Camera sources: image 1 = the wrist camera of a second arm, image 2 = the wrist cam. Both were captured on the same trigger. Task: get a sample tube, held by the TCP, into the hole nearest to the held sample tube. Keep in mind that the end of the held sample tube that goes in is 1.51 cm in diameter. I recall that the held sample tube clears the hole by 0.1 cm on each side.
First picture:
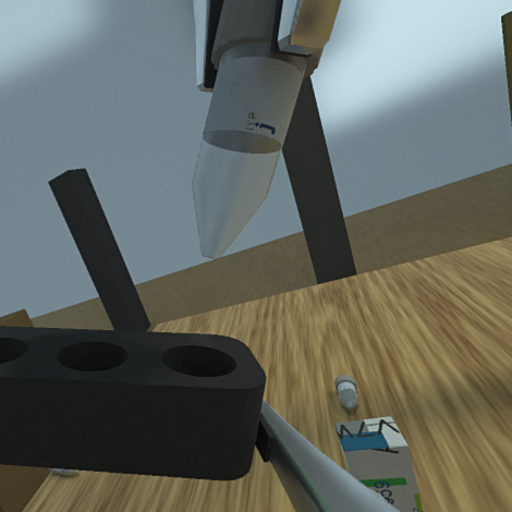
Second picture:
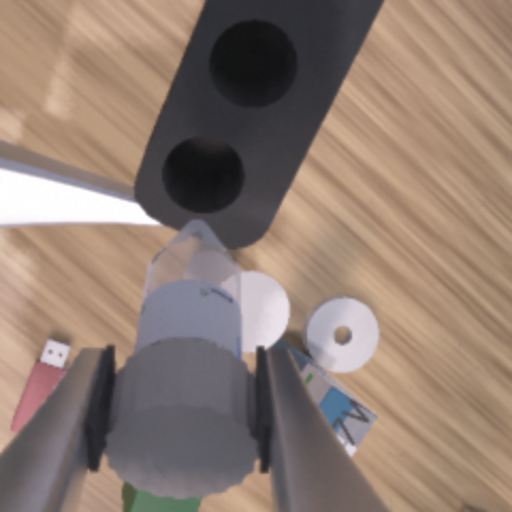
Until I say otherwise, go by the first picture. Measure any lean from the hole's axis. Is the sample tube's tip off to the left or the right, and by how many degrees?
The left, 9°

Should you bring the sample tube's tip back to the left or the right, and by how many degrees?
The right, 9°

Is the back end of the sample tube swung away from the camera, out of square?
Yes

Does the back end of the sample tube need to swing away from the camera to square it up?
No

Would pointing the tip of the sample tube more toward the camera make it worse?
Yes
